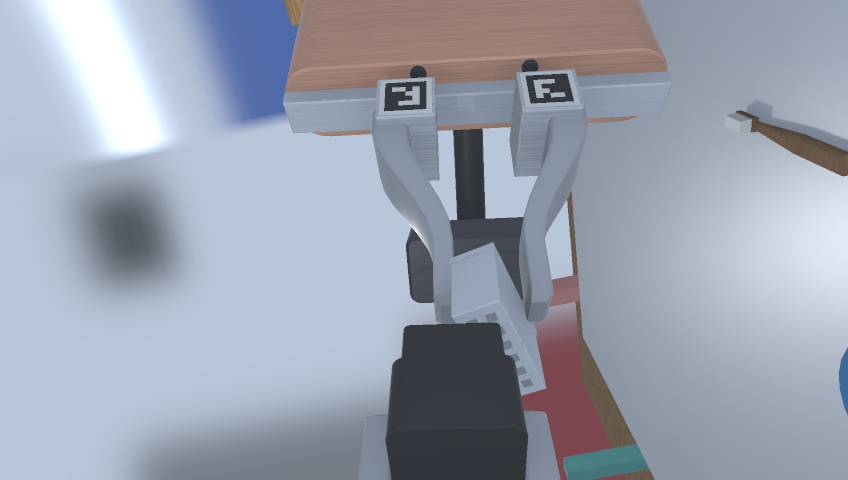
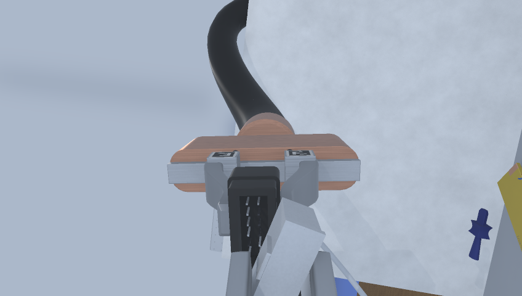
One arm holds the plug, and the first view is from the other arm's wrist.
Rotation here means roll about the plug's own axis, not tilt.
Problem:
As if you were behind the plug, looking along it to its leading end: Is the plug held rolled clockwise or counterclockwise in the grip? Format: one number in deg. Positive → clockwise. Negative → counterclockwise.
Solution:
22.8
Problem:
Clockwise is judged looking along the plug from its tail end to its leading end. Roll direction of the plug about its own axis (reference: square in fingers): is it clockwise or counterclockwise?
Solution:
clockwise
